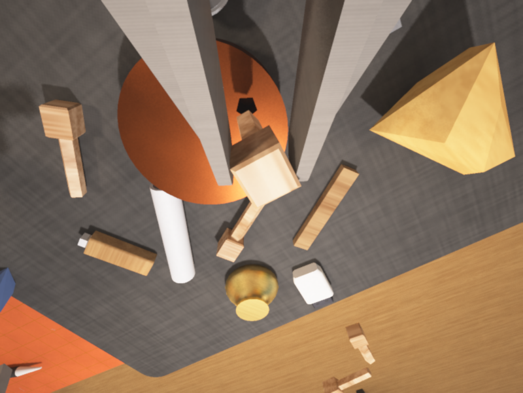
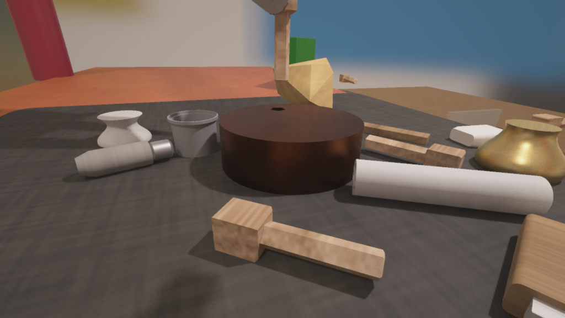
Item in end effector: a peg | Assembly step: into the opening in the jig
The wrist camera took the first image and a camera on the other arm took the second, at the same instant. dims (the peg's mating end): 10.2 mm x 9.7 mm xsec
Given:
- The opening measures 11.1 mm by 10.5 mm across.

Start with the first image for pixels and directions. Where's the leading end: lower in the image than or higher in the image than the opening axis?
lower
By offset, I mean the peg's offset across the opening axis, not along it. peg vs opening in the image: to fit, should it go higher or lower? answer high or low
high
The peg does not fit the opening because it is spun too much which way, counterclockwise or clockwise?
counterclockwise
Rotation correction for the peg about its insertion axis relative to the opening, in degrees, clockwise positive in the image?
+25
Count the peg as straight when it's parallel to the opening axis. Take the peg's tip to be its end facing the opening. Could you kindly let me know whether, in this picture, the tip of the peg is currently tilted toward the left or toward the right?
The tip is tilted toward the left.
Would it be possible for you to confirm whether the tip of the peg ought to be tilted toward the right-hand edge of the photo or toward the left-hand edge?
It ought to be tilted toward the right-hand edge.
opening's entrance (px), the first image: (246, 107)
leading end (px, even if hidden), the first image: (246, 121)
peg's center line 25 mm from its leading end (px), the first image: (252, 138)
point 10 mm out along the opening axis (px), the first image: (246, 112)
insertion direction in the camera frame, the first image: [-0.05, -0.51, 0.86]
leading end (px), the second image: (281, 80)
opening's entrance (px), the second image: (278, 109)
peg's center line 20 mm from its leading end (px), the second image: (281, 49)
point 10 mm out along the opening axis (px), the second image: (278, 95)
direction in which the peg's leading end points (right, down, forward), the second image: [-0.02, 0.95, 0.31]
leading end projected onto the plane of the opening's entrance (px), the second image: (280, 109)
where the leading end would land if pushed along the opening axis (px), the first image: (246, 111)
